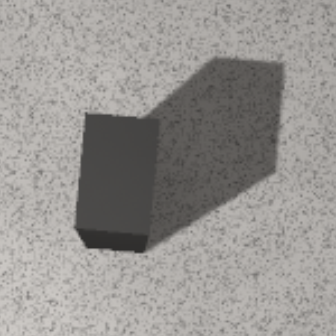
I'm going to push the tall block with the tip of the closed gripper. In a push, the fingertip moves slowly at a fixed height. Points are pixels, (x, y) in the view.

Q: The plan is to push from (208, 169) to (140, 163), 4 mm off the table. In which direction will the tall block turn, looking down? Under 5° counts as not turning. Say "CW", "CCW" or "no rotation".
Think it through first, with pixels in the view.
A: In the view, it goes mostly left.
The center of mass is at (118, 191). Projected to the push's height, it's at (119, 205).
The push's line passes above the center of mass.
Pushing left, above the center of mass, turns it counterclockwise.
Answer: CCW
